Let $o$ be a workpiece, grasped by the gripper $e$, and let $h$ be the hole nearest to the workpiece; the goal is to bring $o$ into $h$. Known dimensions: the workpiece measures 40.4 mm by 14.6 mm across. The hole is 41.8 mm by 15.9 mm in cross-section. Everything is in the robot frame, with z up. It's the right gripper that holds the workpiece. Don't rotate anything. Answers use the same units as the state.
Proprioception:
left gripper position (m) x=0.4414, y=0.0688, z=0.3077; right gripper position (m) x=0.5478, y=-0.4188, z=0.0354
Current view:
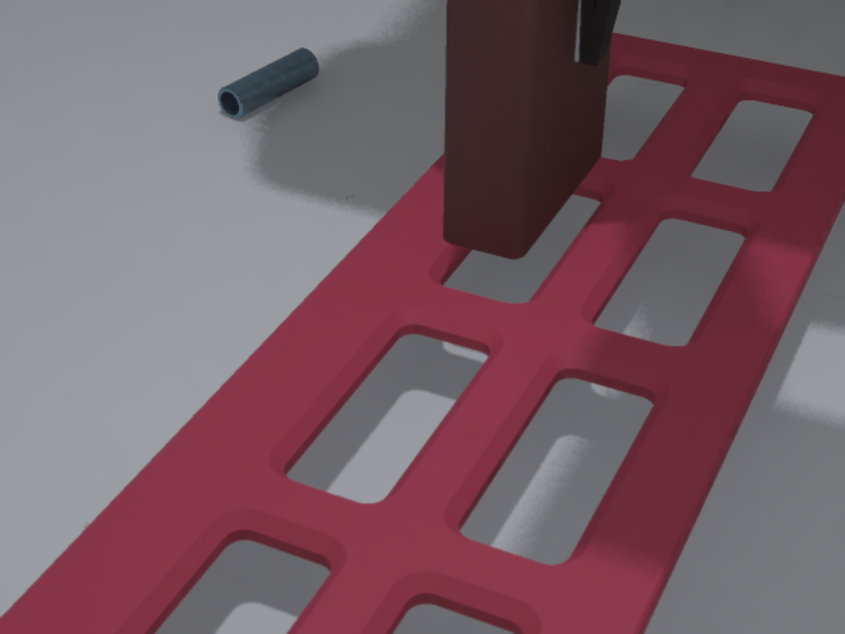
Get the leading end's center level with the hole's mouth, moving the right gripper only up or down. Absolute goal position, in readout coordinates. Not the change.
x=0.5478, y=-0.4188, z=0.0289
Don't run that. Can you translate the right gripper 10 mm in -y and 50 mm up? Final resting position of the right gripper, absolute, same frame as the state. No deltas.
x=0.5478, y=-0.4288, z=0.0854
